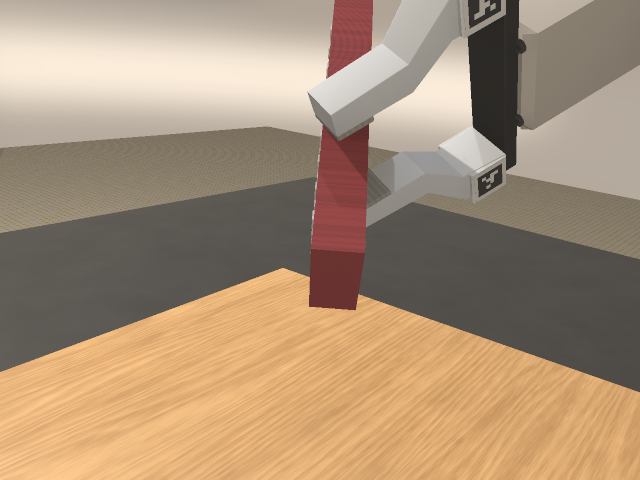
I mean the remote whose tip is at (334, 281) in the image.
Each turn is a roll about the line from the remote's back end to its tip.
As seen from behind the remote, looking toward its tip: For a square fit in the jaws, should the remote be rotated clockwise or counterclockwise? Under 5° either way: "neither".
Clockwise
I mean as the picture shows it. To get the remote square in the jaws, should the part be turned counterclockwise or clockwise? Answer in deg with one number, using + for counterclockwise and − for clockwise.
15.5
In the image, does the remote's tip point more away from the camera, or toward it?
Toward
